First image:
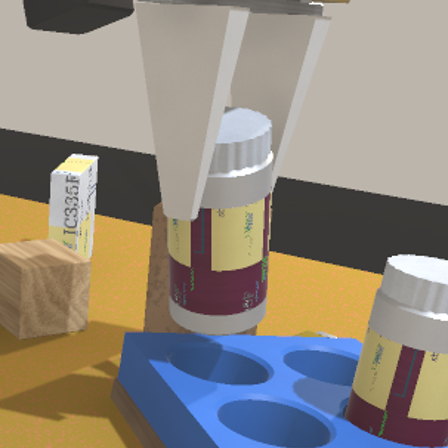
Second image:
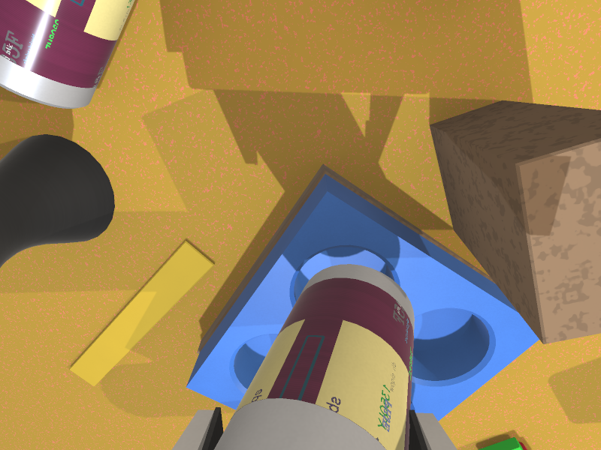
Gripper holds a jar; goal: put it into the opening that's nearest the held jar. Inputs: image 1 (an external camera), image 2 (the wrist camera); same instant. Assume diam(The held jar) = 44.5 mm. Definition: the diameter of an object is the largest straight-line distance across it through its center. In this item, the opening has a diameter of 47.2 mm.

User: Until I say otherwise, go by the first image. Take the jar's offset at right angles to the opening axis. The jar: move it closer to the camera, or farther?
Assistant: Closer
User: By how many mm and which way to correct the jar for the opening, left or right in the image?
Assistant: 5 mm right
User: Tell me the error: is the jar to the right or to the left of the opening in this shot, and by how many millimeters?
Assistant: To the left, 5 millimeters
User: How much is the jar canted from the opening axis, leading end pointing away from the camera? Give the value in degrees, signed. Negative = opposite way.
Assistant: 14
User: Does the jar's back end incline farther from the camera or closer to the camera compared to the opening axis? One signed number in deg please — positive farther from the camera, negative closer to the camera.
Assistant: -14
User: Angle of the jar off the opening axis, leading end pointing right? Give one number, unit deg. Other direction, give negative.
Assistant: 9
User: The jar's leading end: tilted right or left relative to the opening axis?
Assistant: right
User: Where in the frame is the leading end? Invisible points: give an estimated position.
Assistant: (217, 312)
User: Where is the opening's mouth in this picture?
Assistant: (219, 362)
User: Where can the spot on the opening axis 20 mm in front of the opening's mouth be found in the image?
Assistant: (227, 322)
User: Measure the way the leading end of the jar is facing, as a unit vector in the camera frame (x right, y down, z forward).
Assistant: [0.06, 0.83, 0.55]
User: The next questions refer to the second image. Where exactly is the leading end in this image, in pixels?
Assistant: (355, 311)
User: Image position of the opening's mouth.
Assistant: (344, 293)
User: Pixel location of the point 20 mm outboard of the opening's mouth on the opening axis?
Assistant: (348, 322)
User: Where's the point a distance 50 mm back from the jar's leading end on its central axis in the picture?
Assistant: (323, 420)
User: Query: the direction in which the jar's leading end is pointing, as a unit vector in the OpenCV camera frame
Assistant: [0.31, -0.39, 0.87]
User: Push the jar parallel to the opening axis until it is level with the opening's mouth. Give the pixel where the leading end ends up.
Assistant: (350, 280)
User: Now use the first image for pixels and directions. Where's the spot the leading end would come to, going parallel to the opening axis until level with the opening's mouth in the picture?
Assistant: (209, 356)
